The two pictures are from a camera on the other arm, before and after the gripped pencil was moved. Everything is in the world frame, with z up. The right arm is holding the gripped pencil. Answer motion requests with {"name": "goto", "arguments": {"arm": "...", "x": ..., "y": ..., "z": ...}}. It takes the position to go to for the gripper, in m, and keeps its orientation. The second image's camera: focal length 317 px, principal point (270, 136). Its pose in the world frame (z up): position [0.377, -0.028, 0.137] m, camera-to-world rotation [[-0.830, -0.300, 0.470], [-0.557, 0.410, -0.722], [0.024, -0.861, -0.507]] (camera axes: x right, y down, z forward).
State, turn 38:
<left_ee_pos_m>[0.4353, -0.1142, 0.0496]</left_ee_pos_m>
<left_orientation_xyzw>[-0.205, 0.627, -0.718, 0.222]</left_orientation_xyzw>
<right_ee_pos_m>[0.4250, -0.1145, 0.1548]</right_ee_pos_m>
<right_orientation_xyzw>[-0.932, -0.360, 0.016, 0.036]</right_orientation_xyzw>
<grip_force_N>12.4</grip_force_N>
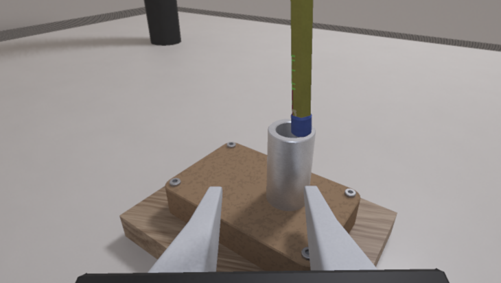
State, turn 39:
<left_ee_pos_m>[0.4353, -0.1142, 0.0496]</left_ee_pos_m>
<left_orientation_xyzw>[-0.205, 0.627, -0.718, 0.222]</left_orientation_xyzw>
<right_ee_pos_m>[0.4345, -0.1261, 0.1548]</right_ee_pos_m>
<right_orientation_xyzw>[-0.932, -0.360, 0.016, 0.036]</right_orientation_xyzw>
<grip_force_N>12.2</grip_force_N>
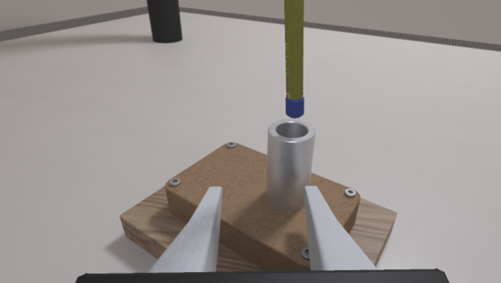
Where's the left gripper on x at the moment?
0.4353 m
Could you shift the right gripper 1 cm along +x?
{"name": "goto", "arguments": {"arm": "right", "x": 0.4445, "y": -0.1261, "z": 0.1548}}
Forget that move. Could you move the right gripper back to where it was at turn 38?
{"name": "goto", "arguments": {"arm": "right", "x": 0.4250, "y": -0.1145, "z": 0.1548}}
